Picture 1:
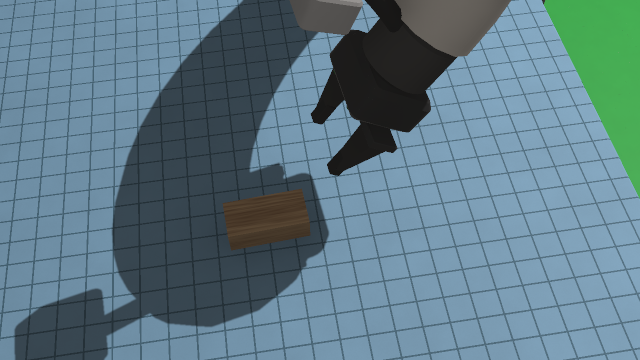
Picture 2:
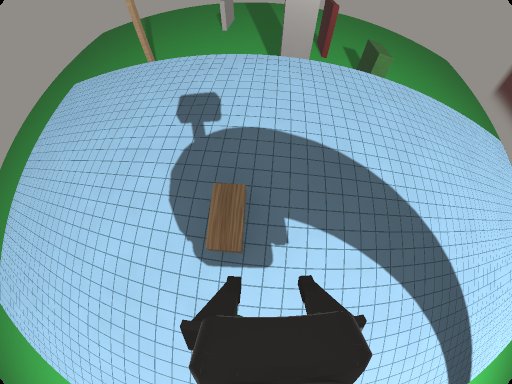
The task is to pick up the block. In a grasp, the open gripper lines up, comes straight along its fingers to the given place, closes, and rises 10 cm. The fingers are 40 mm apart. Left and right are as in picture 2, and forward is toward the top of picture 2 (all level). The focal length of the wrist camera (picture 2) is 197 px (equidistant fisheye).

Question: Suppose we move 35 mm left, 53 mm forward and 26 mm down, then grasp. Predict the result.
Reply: It's held firmly, and lifts cleanly.

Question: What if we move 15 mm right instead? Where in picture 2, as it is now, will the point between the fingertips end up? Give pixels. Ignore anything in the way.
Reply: (291, 280)

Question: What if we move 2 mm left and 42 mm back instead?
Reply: (267, 336)
